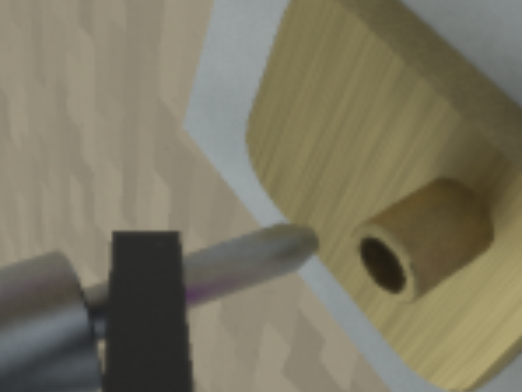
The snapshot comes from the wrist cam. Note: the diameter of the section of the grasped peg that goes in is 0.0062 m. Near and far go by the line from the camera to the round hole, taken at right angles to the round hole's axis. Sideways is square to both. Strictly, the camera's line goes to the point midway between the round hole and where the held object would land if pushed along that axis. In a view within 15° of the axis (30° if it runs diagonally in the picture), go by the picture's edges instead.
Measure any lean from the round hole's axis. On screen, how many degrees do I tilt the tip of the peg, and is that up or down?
10°, up

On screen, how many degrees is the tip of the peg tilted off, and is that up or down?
10°, down

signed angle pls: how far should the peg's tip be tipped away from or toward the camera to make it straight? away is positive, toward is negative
+4°

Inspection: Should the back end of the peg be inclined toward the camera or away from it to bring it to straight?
The back end should be inclined 4° toward the camera.

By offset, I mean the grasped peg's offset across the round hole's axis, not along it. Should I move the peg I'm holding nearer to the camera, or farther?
I should move it nearer.

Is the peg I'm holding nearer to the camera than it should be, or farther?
It's farther than it should be.

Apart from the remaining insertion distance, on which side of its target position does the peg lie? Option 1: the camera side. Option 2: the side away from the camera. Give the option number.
2

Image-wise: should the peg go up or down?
Down
